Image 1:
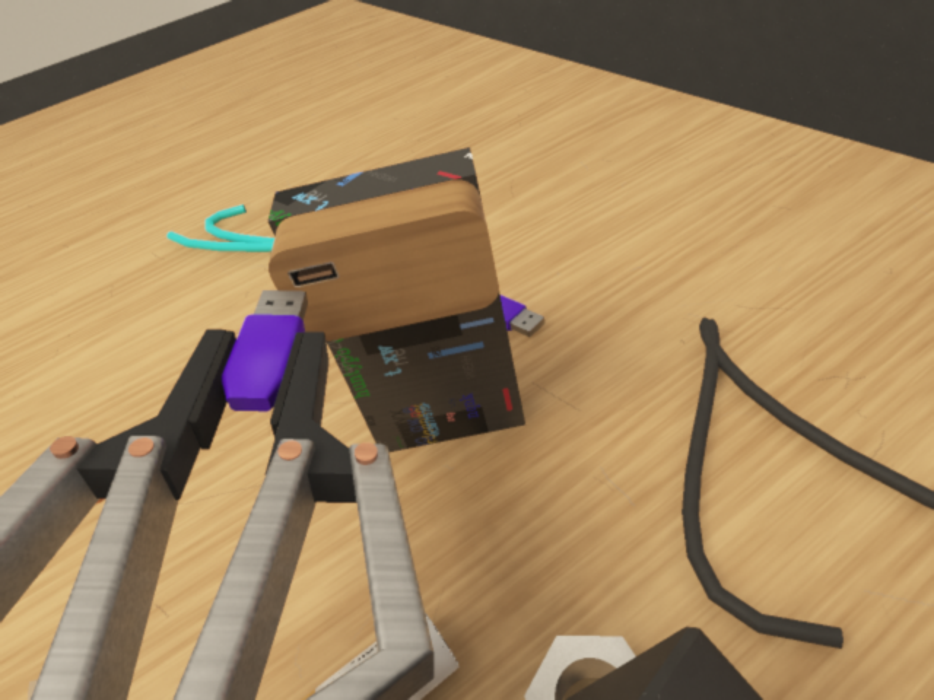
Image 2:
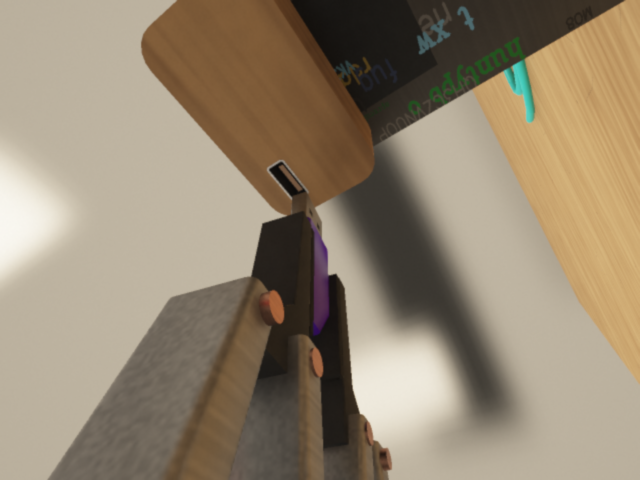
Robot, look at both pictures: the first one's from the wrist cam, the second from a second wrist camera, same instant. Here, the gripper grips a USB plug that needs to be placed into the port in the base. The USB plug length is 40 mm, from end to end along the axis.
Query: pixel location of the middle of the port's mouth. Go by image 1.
[313, 274]
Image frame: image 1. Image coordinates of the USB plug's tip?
[285, 296]
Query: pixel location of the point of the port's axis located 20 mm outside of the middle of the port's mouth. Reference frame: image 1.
[307, 320]
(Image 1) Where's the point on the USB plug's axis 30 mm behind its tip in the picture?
[259, 373]
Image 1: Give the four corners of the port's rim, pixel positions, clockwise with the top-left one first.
[289, 272], [332, 263], [338, 277], [295, 286]
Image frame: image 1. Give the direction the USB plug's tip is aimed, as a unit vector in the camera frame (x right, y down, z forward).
[-0.01, -0.69, 0.73]
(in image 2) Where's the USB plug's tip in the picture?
[307, 209]
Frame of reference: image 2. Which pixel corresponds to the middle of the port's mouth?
[288, 181]
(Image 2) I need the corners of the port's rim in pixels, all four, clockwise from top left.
[267, 169], [281, 160], [307, 192], [294, 200]
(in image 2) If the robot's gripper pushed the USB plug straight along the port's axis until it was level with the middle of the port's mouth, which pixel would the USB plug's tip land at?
[308, 198]
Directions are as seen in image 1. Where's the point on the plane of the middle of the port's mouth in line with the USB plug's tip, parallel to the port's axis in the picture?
[287, 285]
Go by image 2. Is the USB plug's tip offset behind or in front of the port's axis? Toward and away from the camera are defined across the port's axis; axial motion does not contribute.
Behind
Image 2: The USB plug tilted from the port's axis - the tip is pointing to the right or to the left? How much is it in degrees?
Left, 3°
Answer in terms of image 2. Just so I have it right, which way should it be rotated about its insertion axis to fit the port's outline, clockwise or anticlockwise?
Anticlockwise
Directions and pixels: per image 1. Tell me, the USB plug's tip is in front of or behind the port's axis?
Behind
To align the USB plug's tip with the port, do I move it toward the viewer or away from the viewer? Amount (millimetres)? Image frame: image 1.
Toward, 5 mm
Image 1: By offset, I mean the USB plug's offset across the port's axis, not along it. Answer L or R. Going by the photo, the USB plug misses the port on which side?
L
